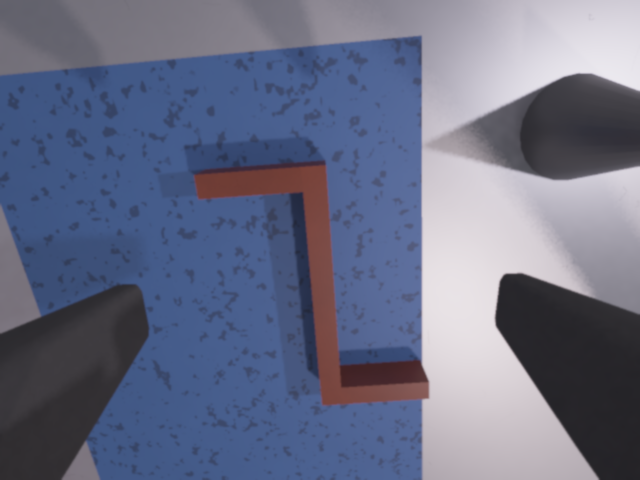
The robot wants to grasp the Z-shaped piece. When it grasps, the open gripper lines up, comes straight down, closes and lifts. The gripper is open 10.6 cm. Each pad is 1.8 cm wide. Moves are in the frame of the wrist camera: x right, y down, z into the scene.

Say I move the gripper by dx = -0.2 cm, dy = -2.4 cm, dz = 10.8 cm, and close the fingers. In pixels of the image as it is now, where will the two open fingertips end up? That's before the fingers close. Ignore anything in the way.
(227, 235) and (407, 230)

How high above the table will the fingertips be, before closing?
2.8 cm

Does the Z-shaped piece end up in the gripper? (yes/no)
no
